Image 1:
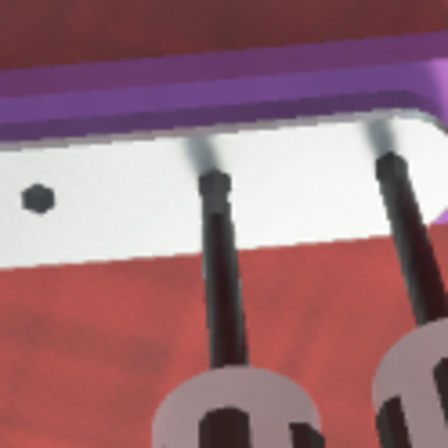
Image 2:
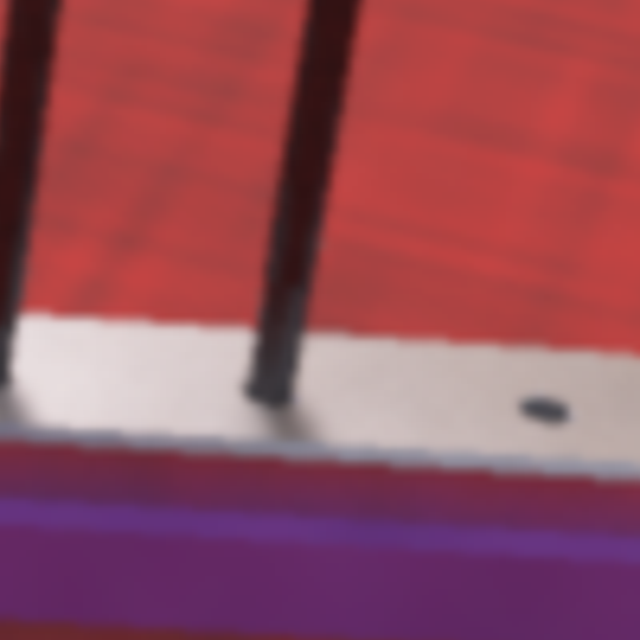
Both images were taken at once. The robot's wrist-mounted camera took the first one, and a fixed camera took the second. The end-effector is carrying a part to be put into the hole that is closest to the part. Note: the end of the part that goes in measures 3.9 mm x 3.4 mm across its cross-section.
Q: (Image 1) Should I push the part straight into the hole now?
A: Yes. It's lined up and straight, so slide it straight in.
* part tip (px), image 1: (213, 185)
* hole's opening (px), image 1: (214, 184)
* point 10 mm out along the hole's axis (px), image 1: (218, 228)
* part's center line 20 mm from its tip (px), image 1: (221, 275)
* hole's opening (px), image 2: (268, 392)
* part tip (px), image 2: (269, 391)
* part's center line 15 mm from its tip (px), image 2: (299, 212)
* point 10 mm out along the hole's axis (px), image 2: (287, 274)
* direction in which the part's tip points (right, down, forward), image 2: [-0.09, 0.88, 0.47]
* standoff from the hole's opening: 0.0 cm
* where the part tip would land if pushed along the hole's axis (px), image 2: (269, 393)
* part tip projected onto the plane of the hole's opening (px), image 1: (213, 184)
